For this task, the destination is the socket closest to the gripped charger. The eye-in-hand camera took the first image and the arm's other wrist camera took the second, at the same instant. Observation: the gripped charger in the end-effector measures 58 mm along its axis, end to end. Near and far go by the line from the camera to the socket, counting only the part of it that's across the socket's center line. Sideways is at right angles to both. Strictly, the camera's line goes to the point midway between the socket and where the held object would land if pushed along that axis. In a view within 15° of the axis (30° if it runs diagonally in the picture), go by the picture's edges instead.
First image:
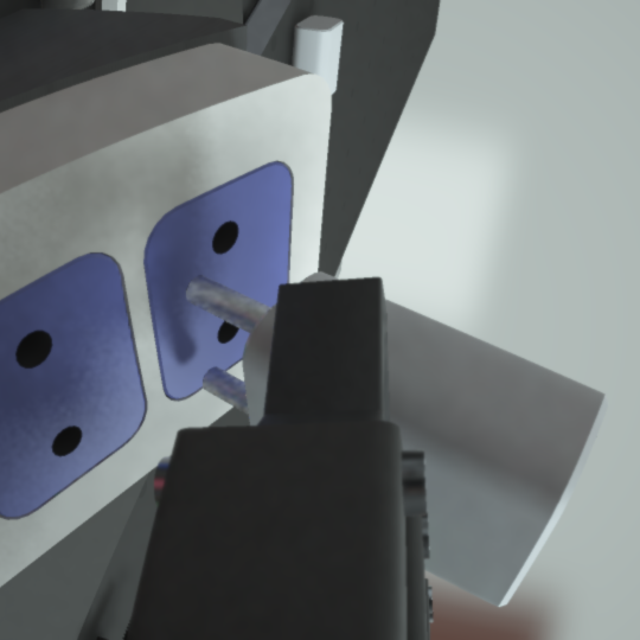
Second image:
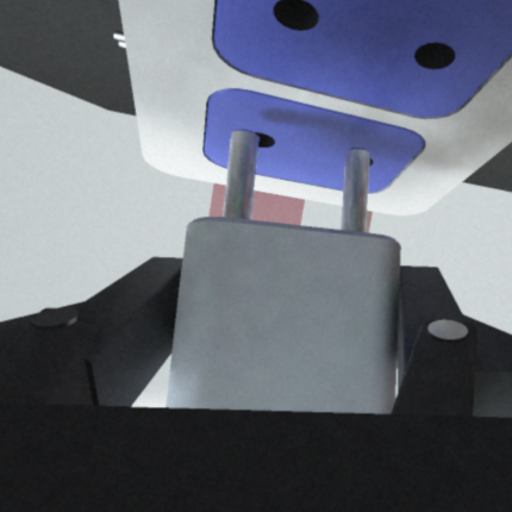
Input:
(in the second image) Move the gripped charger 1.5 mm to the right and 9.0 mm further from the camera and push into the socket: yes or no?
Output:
No. Swing the gripped charger's back end 7 degrees nearer to the camera, pivoting on its tip. Roll it 2 degrees clockwise, as seen from its back end. Then make that move, and slide it straight in.
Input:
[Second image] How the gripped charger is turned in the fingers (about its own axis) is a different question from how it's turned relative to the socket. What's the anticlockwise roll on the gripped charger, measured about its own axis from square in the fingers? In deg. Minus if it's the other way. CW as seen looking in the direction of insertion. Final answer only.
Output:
-17
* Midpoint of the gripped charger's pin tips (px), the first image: (201, 335)
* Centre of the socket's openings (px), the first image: (227, 286)
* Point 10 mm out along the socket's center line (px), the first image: (271, 314)
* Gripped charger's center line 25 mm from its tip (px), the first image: (337, 406)
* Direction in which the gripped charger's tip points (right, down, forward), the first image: [-0.85, -0.38, 0.37]
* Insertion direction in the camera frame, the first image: [-0.78, -0.47, 0.41]
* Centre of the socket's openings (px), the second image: (310, 151)
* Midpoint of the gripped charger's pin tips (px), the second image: (303, 142)
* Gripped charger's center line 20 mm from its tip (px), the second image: (294, 258)
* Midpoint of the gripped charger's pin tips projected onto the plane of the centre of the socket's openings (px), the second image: (305, 125)
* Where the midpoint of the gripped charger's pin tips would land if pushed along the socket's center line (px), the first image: (188, 325)
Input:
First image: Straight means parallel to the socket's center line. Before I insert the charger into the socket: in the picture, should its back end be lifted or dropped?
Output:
Dropped
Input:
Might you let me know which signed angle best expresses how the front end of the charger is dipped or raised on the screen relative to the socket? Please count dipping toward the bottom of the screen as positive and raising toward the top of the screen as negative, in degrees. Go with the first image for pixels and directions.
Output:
+6°
